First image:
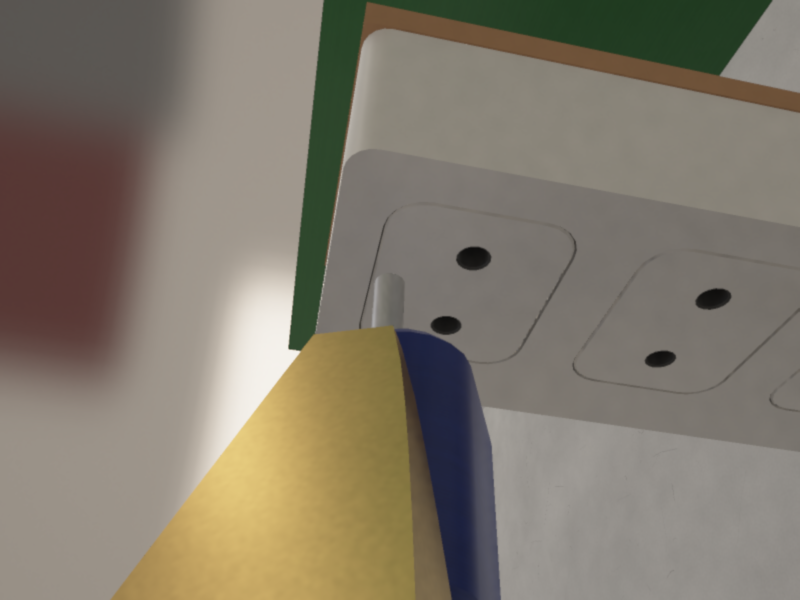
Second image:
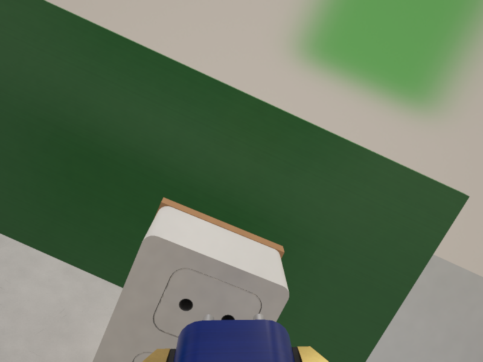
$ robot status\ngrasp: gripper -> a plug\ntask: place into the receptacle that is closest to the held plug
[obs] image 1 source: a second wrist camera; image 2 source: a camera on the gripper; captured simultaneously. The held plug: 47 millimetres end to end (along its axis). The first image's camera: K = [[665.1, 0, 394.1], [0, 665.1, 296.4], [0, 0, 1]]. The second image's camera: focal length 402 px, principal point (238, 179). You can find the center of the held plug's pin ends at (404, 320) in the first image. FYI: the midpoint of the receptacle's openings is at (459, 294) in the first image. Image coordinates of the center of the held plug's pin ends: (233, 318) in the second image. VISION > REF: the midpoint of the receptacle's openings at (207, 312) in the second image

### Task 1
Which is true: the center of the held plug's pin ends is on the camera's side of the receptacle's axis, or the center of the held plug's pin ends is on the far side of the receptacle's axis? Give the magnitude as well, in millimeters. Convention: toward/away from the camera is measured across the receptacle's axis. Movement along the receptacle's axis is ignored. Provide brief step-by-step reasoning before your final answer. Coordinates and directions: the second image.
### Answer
The second image: leading end at (233, 318), receptacle at (207, 312)
The first image: leading end at (404, 320), receptacle at (459, 294)
Let g be the gap along the axis, d the offset away from the second image's camera, and s the offset to the right in the second image
s ≈ 10.7 mm
In the second image it looks 1.0 mm out along the axis: 0.56 g + 0.82 d - 0.04 s = 1.0
In the first image it looks 4.0 mm out along the axis: 0.76 g - 0.05 d - 0.65 s = 4.0
Solving: g = 13.9 mm, d = -7.8 mm
Final answer: 7.8 mm to the camera's side
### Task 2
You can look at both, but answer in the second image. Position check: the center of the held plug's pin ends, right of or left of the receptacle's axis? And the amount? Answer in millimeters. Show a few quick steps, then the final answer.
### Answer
Leading end at (233, 318), receptacle at (207, 312)
Gap along the axis ≈ 13.8 mm
Pushed straight in, it lands at (233, 298)
Its miss has a component of 25.7 px right
Scale that way ≈ 2.41 px/mm
Offset = 25.7 / 2.41 = 10.7 mm
Final answer: 10.7 mm right
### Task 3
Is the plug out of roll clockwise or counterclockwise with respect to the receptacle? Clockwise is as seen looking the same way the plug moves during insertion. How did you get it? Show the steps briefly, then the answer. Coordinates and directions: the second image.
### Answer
Across its leading end, its midline runs from (203, 318) to (264, 317)
Matched to the receptacle, that would run from (205, 307) to (261, 328)
So it's rolled about 24° counterclockwise
Final answer: Counterclockwise
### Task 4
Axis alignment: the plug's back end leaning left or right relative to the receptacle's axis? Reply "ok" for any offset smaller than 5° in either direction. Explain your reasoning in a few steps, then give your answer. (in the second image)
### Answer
Leading end at (233, 318)
20 mm back along its center line: (234, 355)
If it were straight, that would be at (233, 354)
The difference has a component of 0.4 px right
At about 3.01 px/mm, that's 0.4 / 3.01 = 0.1 mm
Its back end leans asin(0.1 / 20) = 0° that way
Final answer: ok
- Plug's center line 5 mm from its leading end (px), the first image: (403, 346)
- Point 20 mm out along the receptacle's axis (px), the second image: (203, 344)
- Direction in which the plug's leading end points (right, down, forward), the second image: [-0.02, -0.28, 0.96]
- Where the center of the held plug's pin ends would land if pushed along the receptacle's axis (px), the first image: (407, 256)
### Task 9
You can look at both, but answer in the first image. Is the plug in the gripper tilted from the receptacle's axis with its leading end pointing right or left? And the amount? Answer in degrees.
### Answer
1° left
